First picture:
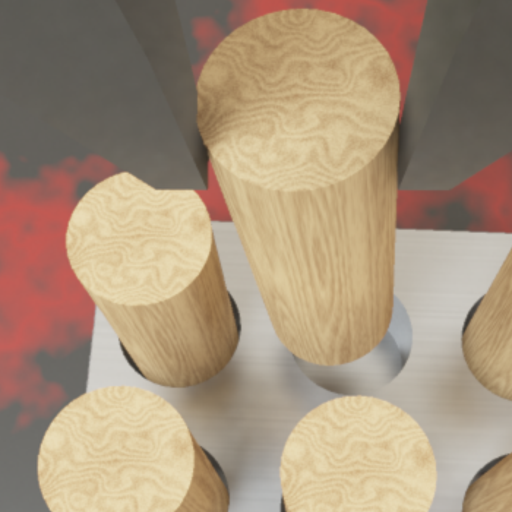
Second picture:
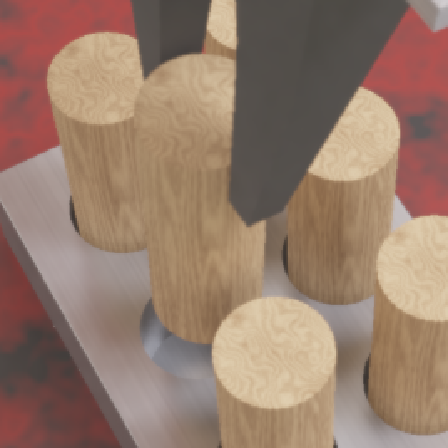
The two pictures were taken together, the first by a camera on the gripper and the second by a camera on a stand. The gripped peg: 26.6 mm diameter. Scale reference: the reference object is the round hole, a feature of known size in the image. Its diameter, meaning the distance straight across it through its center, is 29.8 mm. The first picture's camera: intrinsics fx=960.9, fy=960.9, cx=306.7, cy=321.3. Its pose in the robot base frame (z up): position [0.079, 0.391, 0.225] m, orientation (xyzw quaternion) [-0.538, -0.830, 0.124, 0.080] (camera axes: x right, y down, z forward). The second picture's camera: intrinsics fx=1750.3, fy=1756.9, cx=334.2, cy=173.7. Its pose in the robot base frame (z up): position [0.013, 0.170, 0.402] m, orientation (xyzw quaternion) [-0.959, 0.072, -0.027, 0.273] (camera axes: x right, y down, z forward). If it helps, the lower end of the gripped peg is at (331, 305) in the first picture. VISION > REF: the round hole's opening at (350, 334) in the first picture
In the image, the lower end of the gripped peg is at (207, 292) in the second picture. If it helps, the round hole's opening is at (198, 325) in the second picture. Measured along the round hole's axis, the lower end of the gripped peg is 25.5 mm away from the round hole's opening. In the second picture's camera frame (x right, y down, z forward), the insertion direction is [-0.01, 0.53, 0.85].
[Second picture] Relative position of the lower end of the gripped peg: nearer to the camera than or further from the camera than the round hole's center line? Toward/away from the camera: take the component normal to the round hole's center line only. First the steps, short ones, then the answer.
The second picture: lower end at (207, 292), round hole at (198, 325)
The first picture: lower end at (331, 305), round hole at (350, 334)
Let g be the gap along the axis, d the offset away from the second picture's camera, and s the offset to the right in the second picture
s ≈ 3.1 mm
In the second picture it looks 7.6 mm out along the axis: 0.46 g + 0.89 d - 0.01 s = 7.6
In the first picture it looks -5.2 mm across the axis (right is positive): 0.96 d - 0.27 s = -5.2
Solving: g = 25.4 mm, d = -4.5 mm
Answer: nearer
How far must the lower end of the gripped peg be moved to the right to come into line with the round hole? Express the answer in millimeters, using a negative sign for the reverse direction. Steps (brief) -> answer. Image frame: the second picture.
Lower end at (207, 292), round hole at (198, 325)
Gap along the axis ≈ 25.5 mm
Pushed straight in, it lands at (212, 340)
Its miss has a component of 12.3 px to the right
Scale that way ≈ 3.96 px/mm
Offset = 12.3 / 3.96 = 3.1 mm
Answer: -3.1
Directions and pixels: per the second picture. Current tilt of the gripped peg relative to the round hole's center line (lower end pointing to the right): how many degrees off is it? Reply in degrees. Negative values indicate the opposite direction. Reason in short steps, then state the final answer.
Lower end at (207, 292)
50 mm back along its center line: (204, 196)
If it were straight, that would be at (196, 183)
The difference has a component of 6.5 px to the right
At about 4.64 px/mm, that's 6.5 / 4.64 = 1.4 mm
Its rear end leans asin(1.4 / 50) = 2° that way, so its lower end points to the left
Answer: -2
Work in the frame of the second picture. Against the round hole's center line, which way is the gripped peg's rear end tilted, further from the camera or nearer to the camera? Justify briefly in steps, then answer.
Lower end at (207, 292)
50 mm back along its center line: (204, 196)
If it were straight, that would be at (196, 183)
The difference has a component of 13.8 px nearer to the camera
At about 3.96 px/mm, that's 13.8 / 3.96 = 3.5 mm
Its rear end leans asin(3.5 / 50) = 4° that way, so its lower end points further from the camera
Answer: nearer
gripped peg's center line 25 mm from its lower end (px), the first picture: (324, 264)
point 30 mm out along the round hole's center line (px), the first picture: (357, 295)
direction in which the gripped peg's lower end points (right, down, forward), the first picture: [0.08, 0.30, 0.95]
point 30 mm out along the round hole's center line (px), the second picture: (191, 268)
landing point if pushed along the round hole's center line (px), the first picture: (328, 338)
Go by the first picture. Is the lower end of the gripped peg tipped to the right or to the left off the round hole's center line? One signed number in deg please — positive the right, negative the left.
4
